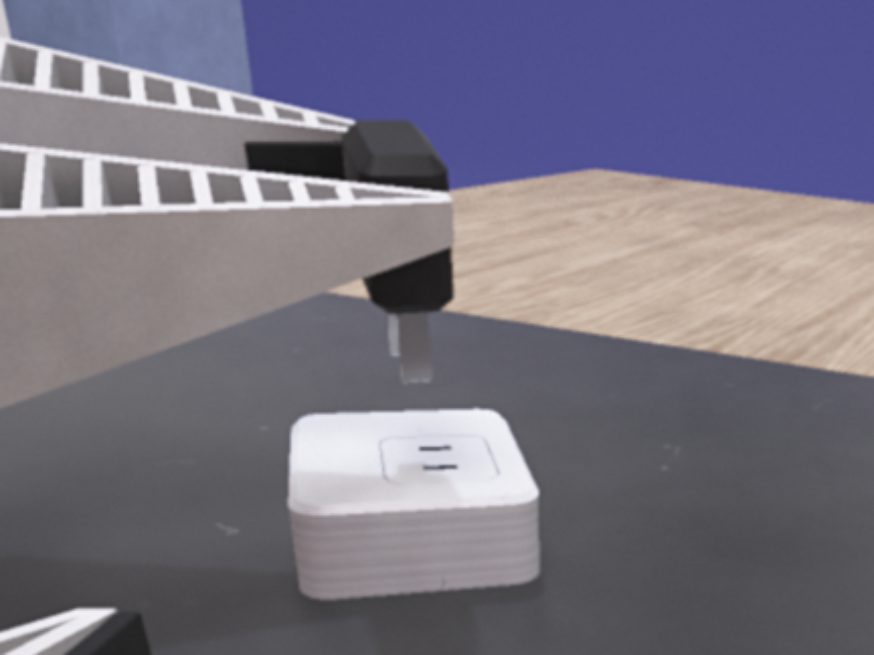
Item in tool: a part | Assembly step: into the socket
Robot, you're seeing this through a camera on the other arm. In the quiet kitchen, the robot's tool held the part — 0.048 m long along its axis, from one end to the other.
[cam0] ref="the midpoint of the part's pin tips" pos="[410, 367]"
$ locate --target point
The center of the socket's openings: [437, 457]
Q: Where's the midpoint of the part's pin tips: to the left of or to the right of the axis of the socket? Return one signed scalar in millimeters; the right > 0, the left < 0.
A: -4.6

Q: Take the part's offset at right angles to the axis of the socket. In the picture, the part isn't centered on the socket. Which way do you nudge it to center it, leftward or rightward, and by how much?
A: Rightward, 4.6 mm
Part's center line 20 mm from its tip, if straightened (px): [404, 273]
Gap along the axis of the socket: 21.3 mm

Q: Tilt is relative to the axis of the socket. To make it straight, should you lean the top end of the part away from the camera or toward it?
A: away

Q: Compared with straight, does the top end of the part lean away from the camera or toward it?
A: toward

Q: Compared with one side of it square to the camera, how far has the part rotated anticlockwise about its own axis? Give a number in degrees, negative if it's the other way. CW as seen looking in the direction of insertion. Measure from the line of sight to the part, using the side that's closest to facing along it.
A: 9
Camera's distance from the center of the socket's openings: 25.8 cm

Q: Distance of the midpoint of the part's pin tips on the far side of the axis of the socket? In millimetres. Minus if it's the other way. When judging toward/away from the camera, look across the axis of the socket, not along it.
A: -0.3
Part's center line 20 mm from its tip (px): [403, 279]

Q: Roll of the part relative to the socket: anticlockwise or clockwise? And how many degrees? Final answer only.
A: 6 degrees anticlockwise
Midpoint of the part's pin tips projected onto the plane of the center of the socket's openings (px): [417, 458]
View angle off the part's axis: 63 degrees
